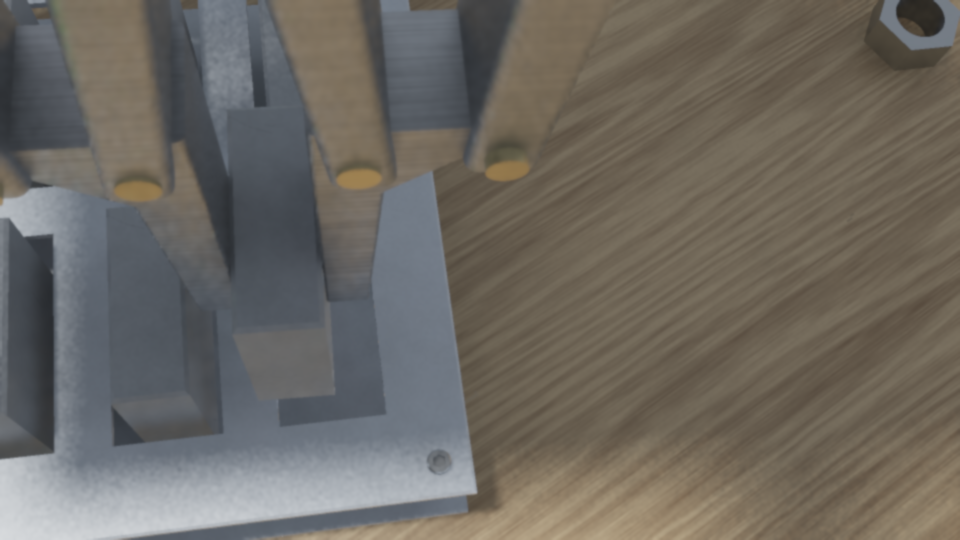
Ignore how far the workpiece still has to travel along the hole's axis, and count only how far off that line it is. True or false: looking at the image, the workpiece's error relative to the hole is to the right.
False
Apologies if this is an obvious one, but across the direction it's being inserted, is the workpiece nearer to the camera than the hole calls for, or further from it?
nearer
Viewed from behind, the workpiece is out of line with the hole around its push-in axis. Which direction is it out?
Clockwise
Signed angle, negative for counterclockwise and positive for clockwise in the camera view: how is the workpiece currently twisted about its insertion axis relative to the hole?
2°
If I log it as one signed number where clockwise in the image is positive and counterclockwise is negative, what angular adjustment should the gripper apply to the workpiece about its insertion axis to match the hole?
-2°
